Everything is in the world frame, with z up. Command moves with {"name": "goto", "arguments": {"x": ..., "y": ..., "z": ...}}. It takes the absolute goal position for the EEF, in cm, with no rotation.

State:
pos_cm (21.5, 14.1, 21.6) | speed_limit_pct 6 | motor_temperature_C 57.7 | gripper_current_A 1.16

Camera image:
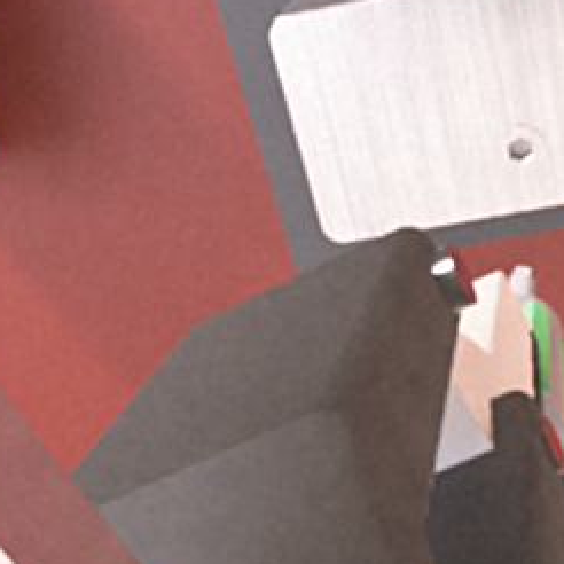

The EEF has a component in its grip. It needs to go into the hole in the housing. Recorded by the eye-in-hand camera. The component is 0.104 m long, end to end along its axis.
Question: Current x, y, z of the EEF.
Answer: (21.5, 14.1, 21.6)

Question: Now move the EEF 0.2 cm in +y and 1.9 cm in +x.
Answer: {"name": "goto", "arguments": {"x": 23.4, "y": 14.3, "z": 21.6}}
